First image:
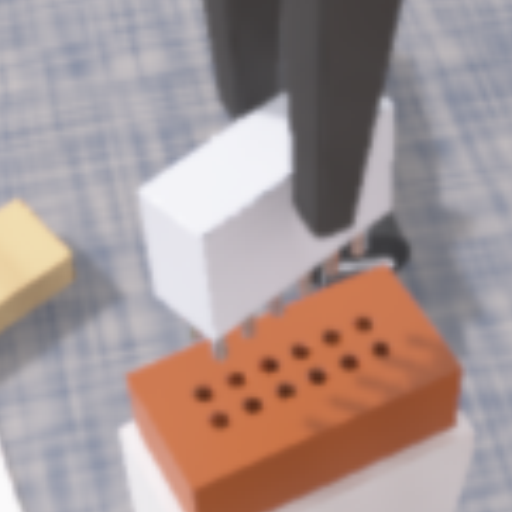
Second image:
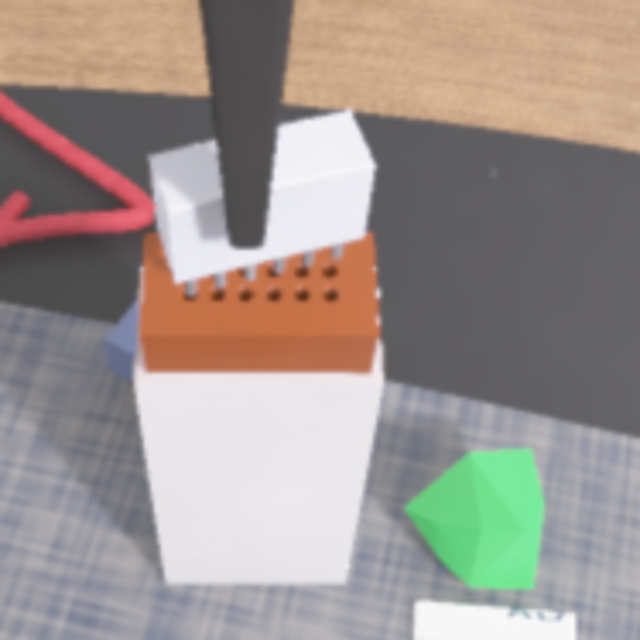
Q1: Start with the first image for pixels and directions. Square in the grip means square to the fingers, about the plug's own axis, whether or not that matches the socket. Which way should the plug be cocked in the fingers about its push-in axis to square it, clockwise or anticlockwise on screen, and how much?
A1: clockwise, 16°
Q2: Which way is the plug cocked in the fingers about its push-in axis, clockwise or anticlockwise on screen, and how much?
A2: anticlockwise, 16°
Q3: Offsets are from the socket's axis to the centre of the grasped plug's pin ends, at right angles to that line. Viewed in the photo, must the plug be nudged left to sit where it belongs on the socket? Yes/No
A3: No
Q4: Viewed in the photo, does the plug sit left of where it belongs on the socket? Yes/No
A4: Yes
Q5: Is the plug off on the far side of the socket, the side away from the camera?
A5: Yes
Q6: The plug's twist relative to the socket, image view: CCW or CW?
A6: CCW
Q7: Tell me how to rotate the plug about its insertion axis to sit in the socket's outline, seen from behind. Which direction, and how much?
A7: Clockwise, 16 degrees
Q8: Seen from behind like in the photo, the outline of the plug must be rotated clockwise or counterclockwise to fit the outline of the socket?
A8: clockwise
